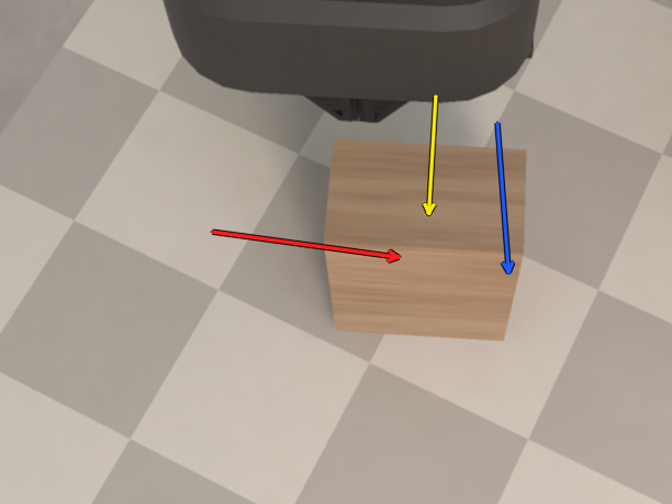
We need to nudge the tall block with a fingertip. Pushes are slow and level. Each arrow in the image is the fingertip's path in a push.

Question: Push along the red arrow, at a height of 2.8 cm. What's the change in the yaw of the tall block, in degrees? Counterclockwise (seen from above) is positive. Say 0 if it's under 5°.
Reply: 0

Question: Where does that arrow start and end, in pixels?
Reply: From (213, 231) to (398, 257)
